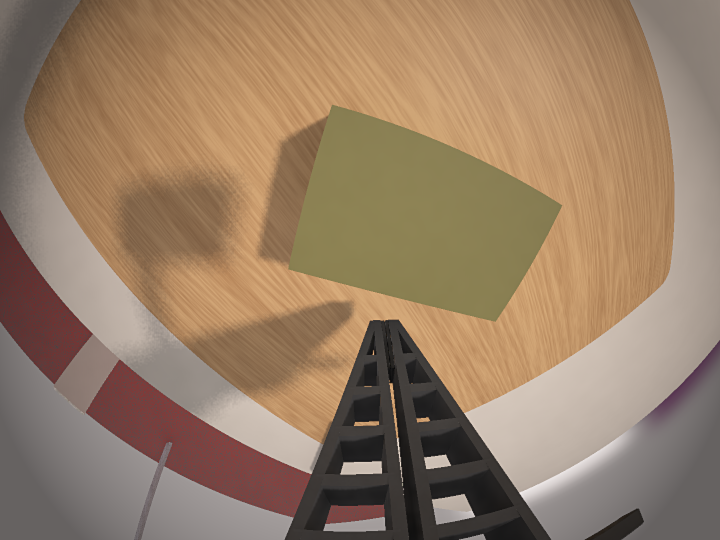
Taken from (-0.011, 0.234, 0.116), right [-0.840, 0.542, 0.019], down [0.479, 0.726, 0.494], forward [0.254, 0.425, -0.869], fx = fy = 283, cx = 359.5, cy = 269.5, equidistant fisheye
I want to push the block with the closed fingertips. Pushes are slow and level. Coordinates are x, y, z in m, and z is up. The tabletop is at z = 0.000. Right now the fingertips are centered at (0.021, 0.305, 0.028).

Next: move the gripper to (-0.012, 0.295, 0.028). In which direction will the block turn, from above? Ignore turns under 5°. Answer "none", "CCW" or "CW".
CCW

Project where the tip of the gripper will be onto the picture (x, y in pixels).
(446, 273)

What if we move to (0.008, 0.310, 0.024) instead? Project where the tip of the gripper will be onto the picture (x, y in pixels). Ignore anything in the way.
(415, 314)

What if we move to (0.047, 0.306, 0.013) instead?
(335, 331)
